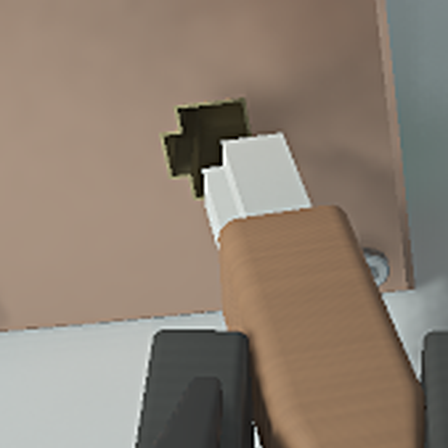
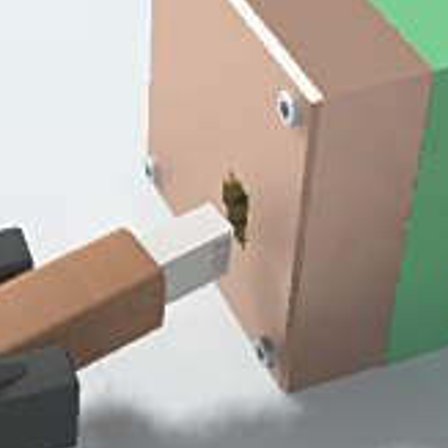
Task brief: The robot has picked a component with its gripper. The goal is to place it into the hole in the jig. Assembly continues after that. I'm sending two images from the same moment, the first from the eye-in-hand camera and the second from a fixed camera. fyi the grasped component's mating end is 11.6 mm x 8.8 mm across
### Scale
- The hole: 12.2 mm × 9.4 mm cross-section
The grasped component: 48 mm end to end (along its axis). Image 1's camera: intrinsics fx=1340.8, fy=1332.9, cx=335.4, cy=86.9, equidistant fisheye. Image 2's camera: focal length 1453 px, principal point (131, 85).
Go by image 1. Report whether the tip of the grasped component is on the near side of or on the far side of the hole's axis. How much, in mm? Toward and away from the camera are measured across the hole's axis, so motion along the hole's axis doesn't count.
far side, 0.4 mm
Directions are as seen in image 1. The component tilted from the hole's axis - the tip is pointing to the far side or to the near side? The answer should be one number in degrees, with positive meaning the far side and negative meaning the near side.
-1
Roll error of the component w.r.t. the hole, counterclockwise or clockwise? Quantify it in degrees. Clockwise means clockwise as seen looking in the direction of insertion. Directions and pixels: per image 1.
clockwise, 6°
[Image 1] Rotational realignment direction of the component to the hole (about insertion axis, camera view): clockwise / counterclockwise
counterclockwise
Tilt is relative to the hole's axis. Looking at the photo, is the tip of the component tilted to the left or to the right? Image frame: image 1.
To the left.
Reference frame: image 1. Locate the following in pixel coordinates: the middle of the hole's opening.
(218, 150)
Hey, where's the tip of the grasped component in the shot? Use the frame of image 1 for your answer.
(253, 179)
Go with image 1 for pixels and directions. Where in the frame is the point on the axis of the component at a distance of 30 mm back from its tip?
(318, 364)
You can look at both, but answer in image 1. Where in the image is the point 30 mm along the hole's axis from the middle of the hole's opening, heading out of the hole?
(209, 325)
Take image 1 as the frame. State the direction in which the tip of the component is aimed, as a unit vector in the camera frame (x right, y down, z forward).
[-0.25, -0.52, 0.82]
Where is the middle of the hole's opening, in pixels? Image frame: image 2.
(237, 210)
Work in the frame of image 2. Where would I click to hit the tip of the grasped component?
(220, 237)
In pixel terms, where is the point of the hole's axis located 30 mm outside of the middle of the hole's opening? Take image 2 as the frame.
(67, 255)
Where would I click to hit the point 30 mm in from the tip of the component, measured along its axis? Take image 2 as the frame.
(63, 316)
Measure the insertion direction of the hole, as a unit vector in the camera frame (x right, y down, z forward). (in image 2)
[0.93, -0.22, 0.30]
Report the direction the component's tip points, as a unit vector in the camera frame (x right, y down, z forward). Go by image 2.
[0.83, -0.36, 0.41]
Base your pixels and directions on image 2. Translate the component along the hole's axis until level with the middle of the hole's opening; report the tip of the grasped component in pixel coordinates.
(247, 230)
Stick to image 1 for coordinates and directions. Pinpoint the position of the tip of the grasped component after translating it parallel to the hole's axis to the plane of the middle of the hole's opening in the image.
(253, 154)
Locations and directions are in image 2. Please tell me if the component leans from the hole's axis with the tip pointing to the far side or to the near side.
far side
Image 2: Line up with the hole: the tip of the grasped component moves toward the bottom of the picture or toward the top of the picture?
up
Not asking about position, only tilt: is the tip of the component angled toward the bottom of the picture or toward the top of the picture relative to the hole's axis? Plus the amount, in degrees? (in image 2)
up, 10°
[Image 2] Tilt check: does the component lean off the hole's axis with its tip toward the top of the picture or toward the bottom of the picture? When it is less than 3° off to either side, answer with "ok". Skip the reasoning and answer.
up
